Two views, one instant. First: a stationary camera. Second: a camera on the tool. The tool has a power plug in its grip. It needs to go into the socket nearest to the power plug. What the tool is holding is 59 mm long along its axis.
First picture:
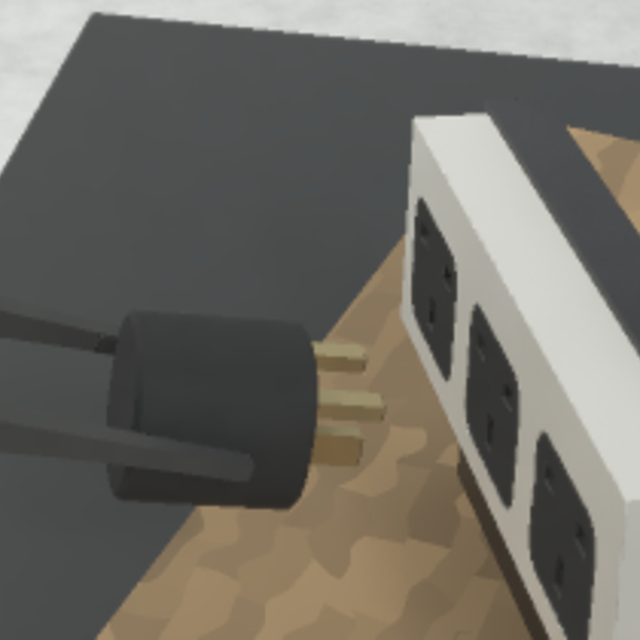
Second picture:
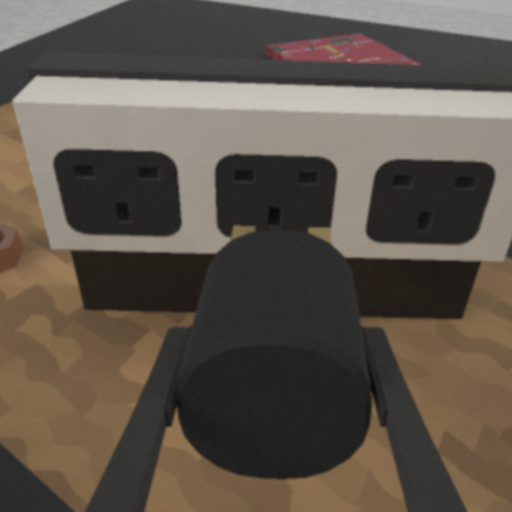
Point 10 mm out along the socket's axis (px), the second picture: [275, 217]
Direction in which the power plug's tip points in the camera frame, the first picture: [0.97, 0.12, 0.21]
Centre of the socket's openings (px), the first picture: [491, 404]
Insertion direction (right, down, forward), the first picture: [0.98, -0.02, 0.21]
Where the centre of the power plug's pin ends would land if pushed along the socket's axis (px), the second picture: [280, 200]
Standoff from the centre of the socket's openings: 31.4 mm
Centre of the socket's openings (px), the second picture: [275, 200]
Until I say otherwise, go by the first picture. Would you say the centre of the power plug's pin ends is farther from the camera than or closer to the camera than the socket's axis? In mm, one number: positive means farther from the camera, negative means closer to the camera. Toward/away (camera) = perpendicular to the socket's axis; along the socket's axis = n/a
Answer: -1.7
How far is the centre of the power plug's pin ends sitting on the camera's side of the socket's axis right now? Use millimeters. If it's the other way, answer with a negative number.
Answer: +1.7
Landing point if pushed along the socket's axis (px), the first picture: [493, 409]
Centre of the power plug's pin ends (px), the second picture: [281, 258]
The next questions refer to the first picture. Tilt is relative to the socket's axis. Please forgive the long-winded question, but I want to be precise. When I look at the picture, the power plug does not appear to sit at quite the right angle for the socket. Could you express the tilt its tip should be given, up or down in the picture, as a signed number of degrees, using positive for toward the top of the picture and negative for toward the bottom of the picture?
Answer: +8°
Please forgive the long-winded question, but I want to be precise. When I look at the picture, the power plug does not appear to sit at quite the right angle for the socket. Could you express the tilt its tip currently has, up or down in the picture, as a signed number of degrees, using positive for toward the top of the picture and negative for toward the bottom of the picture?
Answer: -8°
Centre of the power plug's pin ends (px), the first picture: [365, 419]
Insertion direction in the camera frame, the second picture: [0.00, -0.56, 0.83]
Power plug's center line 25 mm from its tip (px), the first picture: [262, 412]
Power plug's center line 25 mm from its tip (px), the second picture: [278, 311]
